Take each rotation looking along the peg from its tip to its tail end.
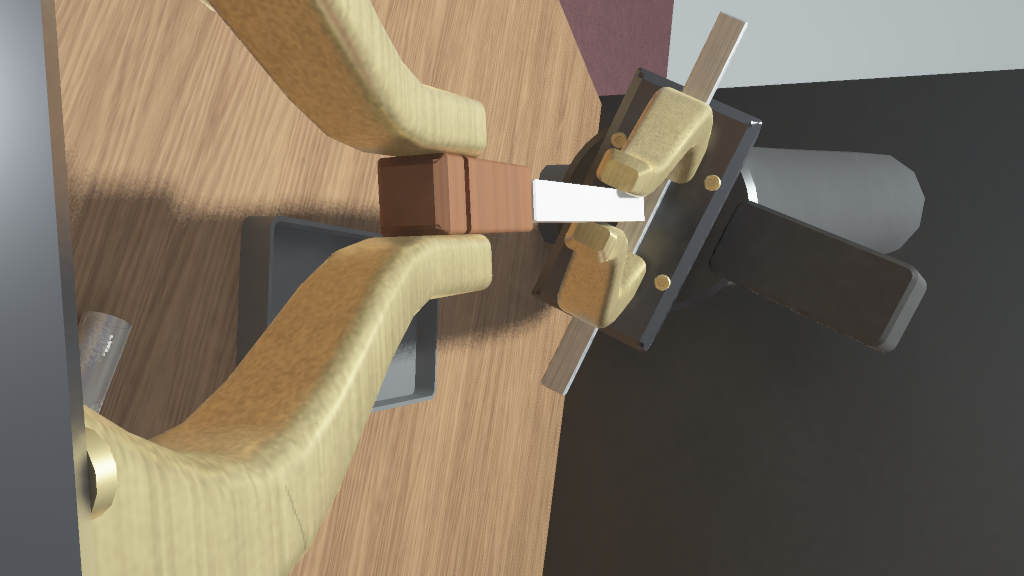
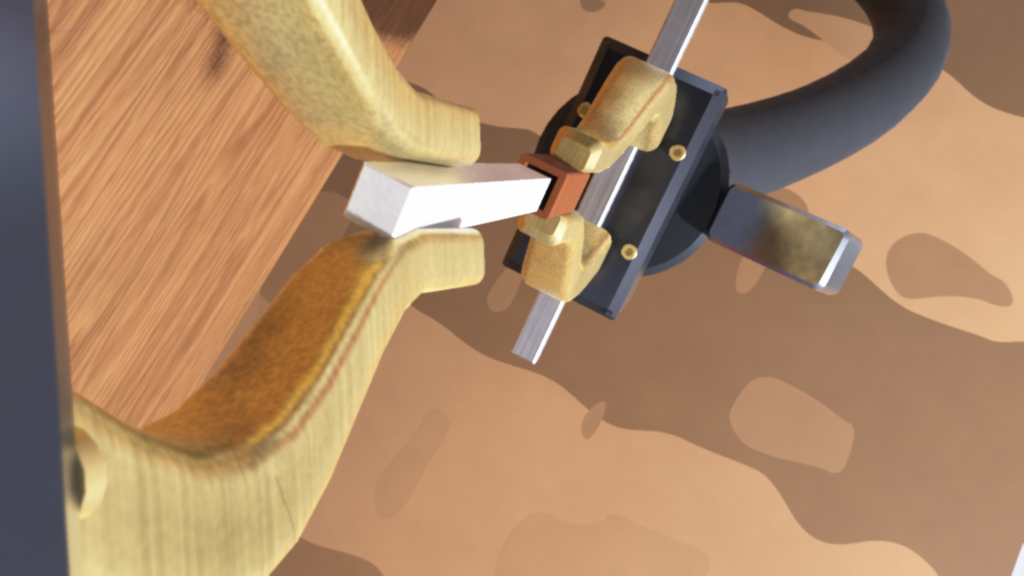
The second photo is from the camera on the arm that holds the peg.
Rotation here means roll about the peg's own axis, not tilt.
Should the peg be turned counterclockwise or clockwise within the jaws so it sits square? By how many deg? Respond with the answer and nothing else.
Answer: clockwise, 28°
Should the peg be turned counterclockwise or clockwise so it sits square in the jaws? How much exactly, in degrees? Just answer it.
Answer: clockwise, 28°
